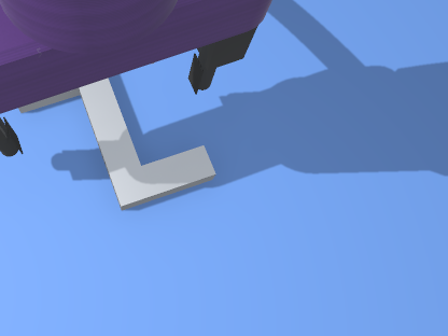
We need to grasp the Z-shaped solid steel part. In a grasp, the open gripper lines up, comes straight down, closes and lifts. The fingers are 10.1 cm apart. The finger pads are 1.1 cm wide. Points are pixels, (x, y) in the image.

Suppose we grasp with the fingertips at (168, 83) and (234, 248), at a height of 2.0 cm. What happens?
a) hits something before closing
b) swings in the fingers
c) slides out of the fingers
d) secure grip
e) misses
e
